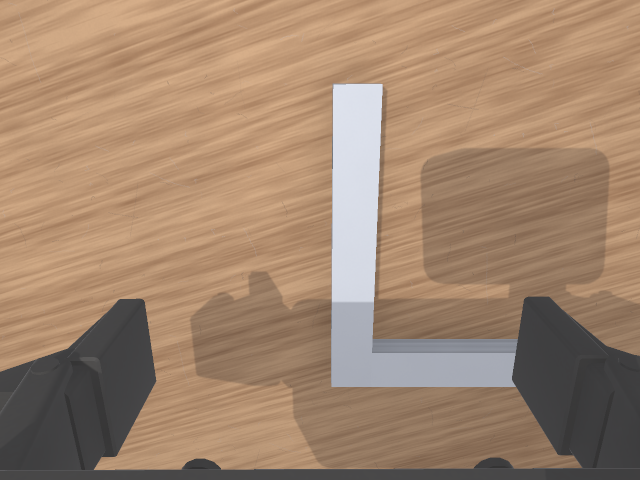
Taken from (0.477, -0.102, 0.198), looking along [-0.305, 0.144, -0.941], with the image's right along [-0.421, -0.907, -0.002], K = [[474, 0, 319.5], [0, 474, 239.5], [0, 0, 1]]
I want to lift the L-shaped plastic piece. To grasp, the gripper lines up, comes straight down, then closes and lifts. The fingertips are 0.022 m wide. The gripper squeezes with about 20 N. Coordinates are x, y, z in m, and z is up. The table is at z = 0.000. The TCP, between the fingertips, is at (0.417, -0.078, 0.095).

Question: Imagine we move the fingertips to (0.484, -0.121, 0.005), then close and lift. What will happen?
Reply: The fingers miss it, and close on air.
